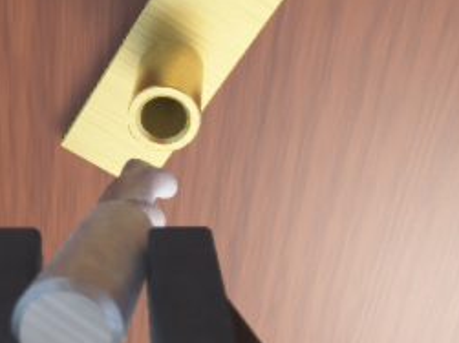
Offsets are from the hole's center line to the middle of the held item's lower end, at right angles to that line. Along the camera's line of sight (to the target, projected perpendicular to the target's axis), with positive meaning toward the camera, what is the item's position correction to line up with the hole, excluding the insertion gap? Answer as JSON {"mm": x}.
{"mm": -9.7}

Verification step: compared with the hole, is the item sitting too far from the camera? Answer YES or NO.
NO

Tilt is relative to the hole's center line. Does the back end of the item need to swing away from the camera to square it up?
Yes

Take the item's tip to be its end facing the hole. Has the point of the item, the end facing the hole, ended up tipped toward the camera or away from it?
Away from it

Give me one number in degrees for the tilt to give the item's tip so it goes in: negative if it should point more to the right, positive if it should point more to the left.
+4°

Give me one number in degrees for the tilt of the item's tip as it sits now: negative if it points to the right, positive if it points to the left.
-4°
